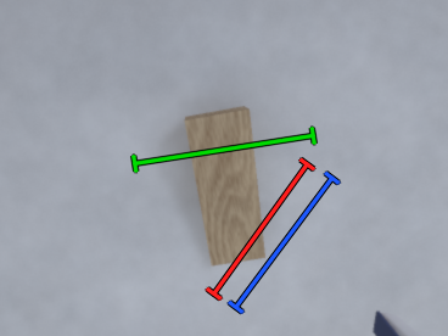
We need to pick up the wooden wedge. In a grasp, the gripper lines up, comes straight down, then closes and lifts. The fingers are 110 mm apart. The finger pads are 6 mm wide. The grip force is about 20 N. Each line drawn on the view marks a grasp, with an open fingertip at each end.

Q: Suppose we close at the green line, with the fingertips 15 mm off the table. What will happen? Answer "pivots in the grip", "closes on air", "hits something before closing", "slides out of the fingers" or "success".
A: success
